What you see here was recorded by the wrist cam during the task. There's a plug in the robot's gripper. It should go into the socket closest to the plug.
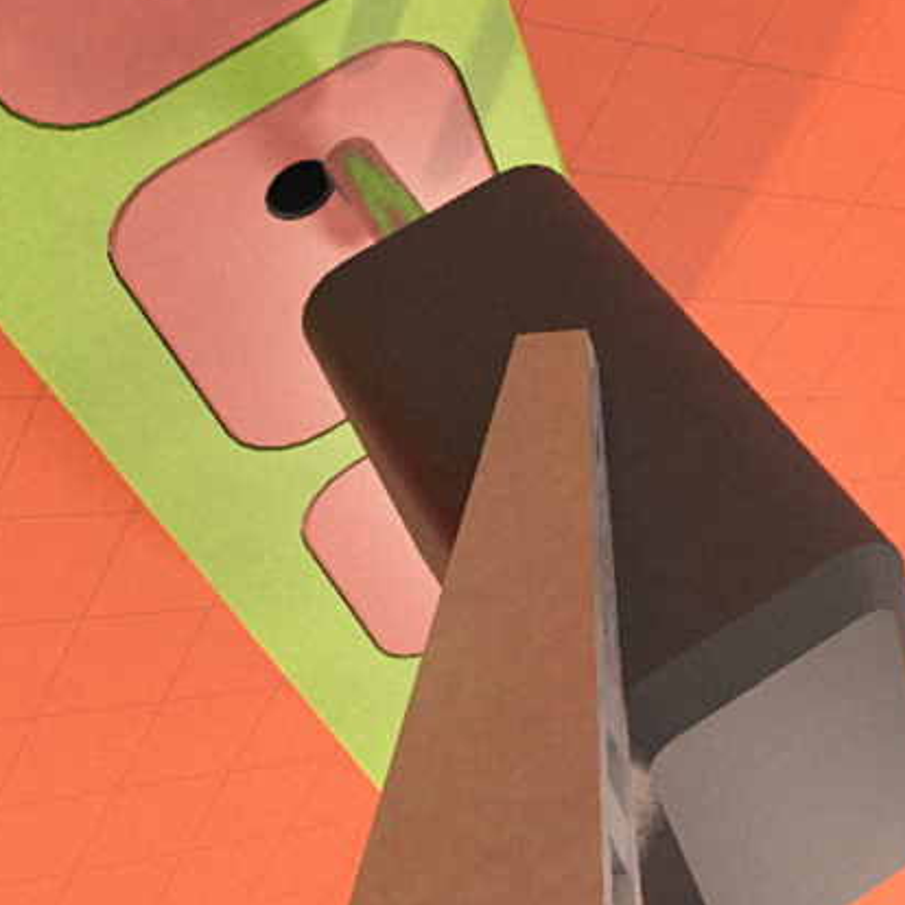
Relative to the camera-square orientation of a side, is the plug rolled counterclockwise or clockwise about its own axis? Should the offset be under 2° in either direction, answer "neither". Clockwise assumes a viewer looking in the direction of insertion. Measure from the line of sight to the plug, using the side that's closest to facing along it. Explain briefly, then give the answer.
Across its tip, its midline runs from (364, 256) to (409, 230)
Square to the camera, that would run from (365, 258) to (408, 227)
So it's rolled about 9° clockwise
=> clockwise
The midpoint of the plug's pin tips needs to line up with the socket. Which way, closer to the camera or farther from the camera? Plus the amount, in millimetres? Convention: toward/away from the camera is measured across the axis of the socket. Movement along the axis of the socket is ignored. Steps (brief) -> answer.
Tip at (386, 242), socket at (338, 262)
Gap along the axis ≈ 4.0 mm
Pushed straight in, it lands at (365, 212)
Its miss has a component of 25.8 px closer to the camera
Scale that way ≈ 8.24 px/mm
Offset = 25.8 / 8.24 = 3.1 mm
=> 3.1 mm farther
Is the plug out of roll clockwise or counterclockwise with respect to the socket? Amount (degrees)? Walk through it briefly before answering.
Across its tip, its midline runs from (364, 256) to (409, 230)
Matched to the socket, that would run from (364, 256) to (409, 229)
So it's rolled about 2° clockwise
=> 2° clockwise
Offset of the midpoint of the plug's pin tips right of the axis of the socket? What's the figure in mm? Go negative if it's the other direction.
4.0
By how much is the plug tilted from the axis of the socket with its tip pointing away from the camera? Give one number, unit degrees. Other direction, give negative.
6
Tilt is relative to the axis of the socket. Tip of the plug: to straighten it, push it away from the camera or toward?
Toward
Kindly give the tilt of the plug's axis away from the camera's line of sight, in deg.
43
